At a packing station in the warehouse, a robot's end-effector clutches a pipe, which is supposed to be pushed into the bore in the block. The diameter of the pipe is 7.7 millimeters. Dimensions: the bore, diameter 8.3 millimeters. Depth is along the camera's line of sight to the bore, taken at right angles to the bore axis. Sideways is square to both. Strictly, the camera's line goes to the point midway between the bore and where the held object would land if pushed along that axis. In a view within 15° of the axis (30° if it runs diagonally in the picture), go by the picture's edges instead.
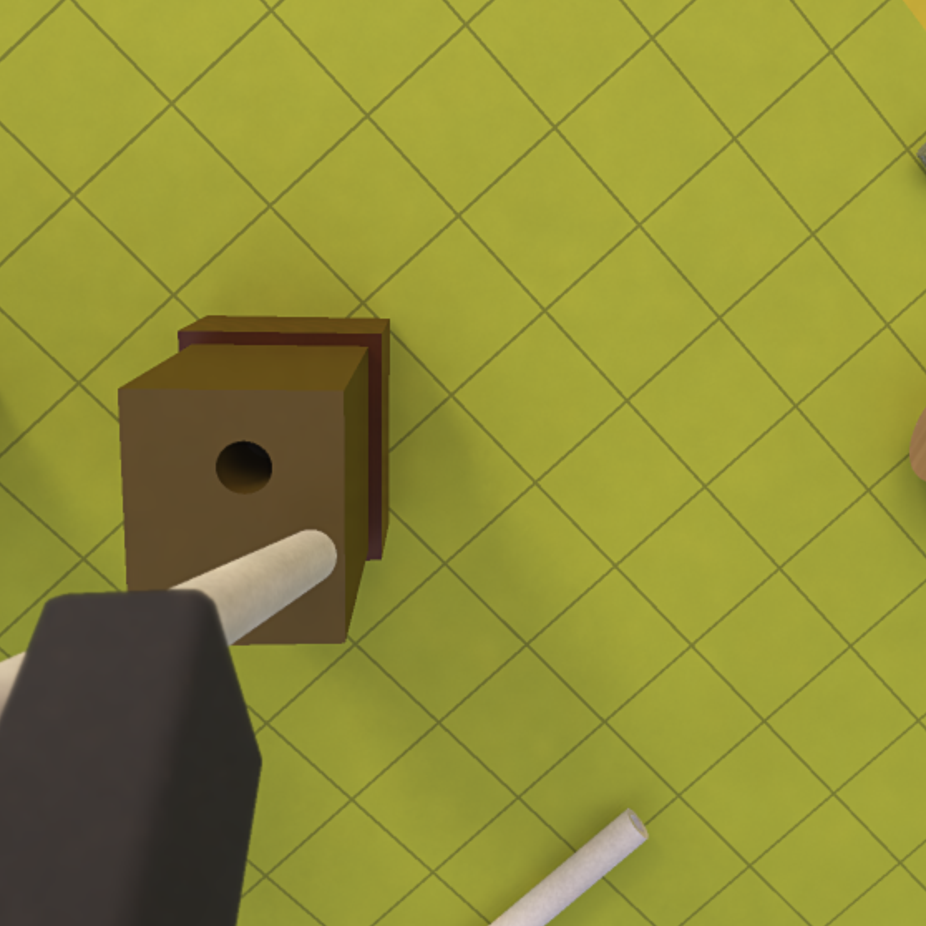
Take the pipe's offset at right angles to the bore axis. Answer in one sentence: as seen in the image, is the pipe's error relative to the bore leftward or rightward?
Its error is rightward.
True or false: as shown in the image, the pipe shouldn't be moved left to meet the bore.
False
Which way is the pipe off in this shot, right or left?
It's off to the right.
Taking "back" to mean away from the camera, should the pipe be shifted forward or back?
forward
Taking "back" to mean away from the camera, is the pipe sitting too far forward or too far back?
too far back
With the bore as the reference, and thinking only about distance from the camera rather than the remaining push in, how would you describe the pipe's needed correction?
Closer to the camera
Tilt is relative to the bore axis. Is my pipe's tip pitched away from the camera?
Yes.
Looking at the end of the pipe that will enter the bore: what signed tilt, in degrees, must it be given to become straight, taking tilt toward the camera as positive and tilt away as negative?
11°
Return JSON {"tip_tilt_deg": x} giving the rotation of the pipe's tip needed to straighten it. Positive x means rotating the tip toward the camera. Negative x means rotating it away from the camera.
{"tip_tilt_deg": 11}
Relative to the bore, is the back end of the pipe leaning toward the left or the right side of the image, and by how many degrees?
Toward the left side, 12 degrees
